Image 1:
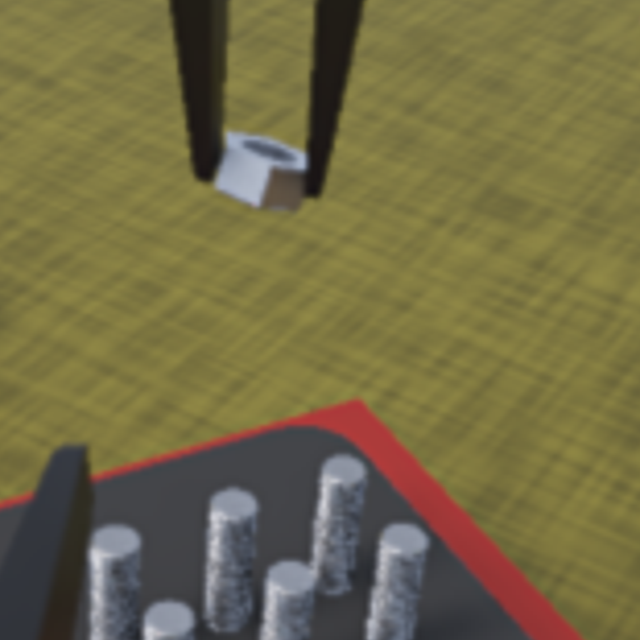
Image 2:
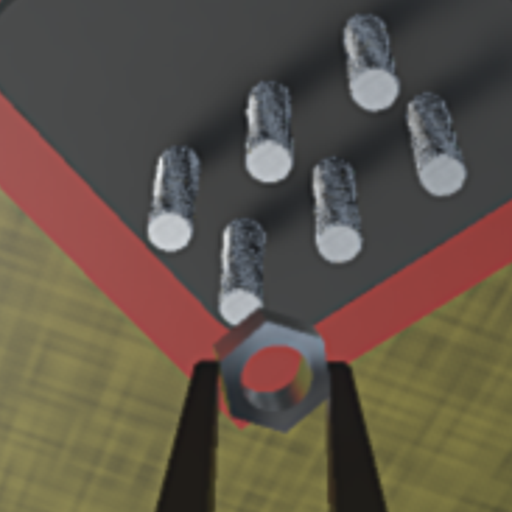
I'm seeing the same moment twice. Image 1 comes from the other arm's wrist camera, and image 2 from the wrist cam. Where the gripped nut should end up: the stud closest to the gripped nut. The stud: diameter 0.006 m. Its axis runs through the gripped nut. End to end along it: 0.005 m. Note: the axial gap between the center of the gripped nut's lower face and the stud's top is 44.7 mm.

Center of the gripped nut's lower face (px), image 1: (256, 194)
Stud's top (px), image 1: (234, 503)
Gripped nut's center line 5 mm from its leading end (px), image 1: (269, 152)
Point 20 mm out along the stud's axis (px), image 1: (242, 377)
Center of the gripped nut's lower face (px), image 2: (266, 360)
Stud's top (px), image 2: (269, 162)
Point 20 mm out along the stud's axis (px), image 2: (268, 241)
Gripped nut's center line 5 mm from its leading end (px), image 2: (276, 378)
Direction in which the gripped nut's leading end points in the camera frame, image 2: [-0.17, -0.31, 0.93]
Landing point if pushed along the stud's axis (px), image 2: (269, 155)
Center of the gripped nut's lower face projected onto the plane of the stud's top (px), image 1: (236, 498)
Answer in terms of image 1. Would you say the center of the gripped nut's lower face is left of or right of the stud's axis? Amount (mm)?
0 mm
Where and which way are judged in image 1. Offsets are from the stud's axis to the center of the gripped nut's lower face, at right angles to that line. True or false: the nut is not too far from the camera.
False
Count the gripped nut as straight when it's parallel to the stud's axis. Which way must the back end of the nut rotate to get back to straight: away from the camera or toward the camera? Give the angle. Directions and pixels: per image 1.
Toward the camera, 14°
